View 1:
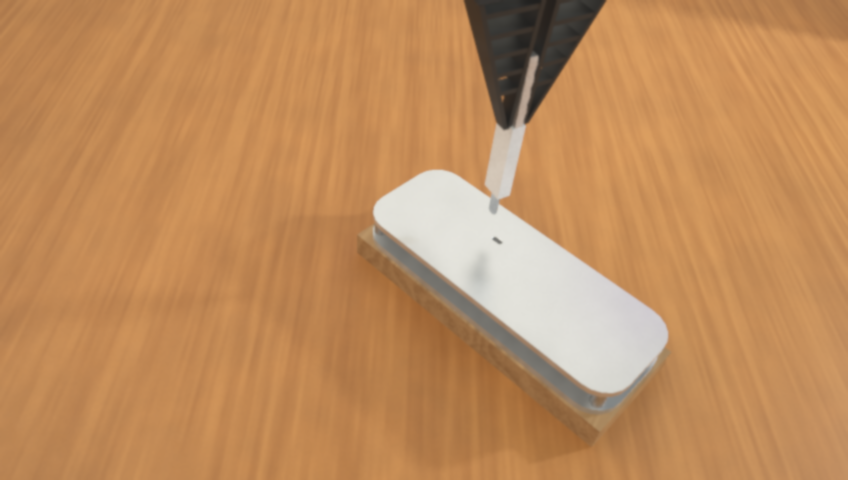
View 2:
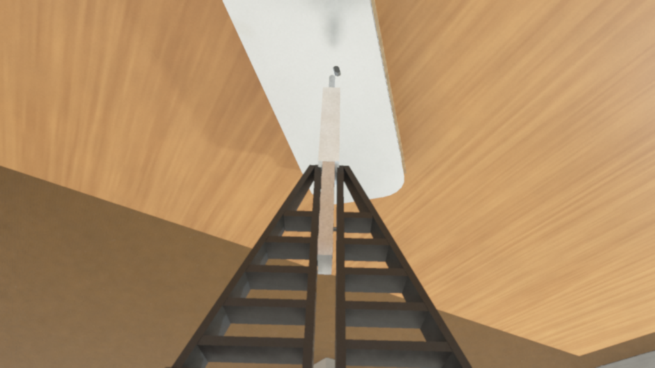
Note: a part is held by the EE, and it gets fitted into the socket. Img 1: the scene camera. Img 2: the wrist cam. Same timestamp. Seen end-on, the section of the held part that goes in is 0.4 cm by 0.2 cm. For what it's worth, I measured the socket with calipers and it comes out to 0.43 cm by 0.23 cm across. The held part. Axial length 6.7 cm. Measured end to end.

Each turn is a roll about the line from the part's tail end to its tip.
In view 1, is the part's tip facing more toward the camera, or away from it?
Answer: Away
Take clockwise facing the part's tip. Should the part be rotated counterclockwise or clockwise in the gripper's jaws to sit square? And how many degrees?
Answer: 0°
